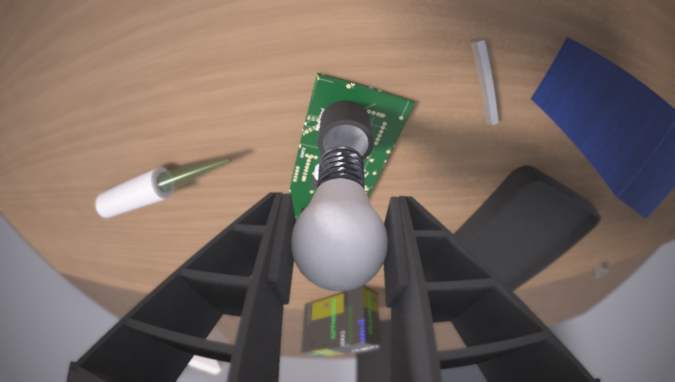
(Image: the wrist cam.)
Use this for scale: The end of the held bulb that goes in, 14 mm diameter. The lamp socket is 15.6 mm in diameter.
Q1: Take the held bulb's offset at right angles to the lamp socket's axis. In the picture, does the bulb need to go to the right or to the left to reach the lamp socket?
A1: It needs to go to the right.
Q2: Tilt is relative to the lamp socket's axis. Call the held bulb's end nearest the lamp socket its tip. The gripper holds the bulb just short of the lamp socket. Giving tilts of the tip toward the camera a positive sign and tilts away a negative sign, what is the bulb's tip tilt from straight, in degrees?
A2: +5°
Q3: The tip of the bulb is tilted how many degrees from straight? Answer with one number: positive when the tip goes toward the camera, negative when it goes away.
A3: +5°
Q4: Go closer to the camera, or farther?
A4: Farther.
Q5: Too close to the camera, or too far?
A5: Too close.
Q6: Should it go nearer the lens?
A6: No
